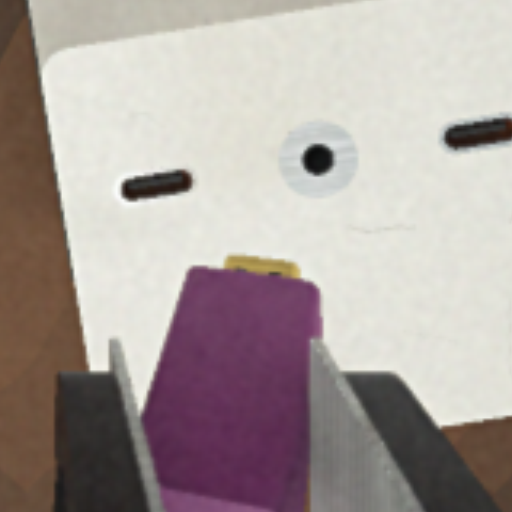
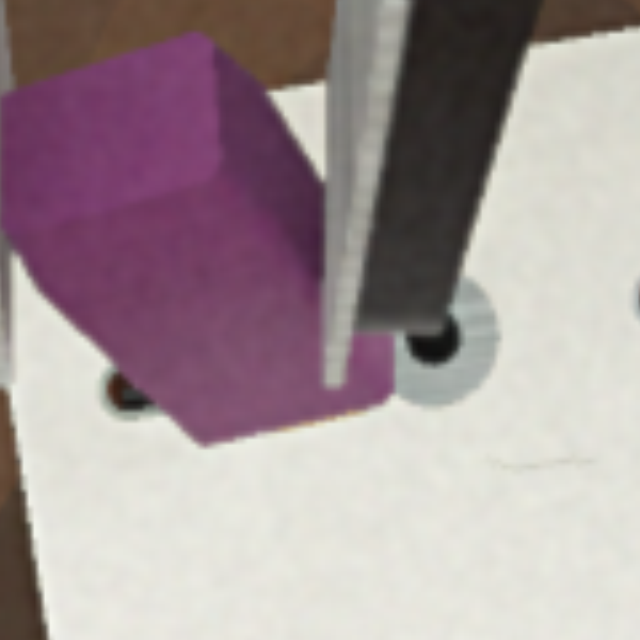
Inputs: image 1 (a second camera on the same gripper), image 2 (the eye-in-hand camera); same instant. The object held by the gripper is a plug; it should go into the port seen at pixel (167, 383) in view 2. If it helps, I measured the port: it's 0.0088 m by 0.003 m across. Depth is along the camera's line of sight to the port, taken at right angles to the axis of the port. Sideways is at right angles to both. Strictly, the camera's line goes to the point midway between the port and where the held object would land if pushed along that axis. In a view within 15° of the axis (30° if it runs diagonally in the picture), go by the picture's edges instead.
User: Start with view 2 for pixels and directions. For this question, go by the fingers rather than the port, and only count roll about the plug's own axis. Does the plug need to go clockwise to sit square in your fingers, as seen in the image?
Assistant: Yes

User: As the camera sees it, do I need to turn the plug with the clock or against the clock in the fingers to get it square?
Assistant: with
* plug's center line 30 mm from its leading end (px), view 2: (160, 207)
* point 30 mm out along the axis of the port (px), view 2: (168, 143)
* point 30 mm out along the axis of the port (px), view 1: (210, 341)
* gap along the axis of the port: 9 mm
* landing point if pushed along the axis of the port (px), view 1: (243, 226)

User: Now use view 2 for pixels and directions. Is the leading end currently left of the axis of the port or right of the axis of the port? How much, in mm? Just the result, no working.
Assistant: right, 11 mm

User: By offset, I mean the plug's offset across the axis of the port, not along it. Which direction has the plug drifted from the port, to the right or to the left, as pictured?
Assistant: It has drifted to the right.

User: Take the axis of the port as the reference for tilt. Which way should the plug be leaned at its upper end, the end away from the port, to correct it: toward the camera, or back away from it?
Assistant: Back away from it

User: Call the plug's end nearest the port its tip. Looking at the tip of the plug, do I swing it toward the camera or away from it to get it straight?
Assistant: Toward
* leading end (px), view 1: (262, 266)
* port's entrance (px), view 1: (156, 185)
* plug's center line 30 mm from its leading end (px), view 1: (220, 463)

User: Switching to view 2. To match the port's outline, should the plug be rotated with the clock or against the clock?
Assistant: against

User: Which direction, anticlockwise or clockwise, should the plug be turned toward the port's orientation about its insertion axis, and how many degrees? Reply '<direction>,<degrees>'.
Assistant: anticlockwise,5
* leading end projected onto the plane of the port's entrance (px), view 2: (311, 457)
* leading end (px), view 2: (321, 405)

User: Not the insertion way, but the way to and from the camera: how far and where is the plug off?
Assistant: 4 mm too close to the camera

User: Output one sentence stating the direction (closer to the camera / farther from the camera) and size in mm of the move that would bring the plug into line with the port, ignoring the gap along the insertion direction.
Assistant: Move it 4 mm farther from the camera.

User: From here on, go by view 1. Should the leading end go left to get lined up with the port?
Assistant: yes

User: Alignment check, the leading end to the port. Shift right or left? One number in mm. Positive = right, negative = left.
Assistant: -8
